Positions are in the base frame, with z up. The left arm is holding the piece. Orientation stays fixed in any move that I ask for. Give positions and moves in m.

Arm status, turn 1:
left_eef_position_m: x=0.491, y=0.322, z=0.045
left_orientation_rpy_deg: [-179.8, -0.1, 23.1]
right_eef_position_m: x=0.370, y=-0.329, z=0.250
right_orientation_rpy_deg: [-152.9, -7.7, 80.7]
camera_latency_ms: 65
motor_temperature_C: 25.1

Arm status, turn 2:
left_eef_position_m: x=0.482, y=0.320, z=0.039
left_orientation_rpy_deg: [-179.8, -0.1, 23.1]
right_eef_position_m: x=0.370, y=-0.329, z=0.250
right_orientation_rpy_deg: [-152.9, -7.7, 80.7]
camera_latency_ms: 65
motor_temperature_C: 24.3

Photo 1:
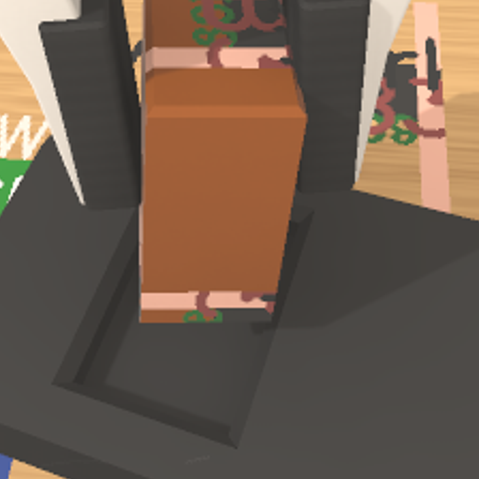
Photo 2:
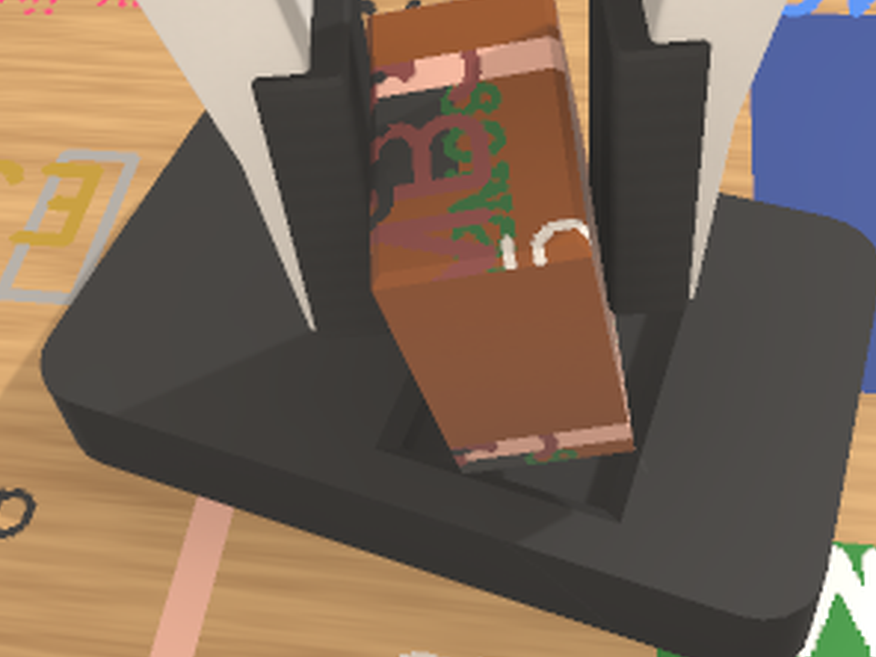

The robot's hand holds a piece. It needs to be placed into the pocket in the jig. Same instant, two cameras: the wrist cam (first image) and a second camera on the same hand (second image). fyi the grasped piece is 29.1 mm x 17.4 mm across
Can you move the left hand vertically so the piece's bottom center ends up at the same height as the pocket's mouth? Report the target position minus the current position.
x=0.000, y=0.000, z=-0.007
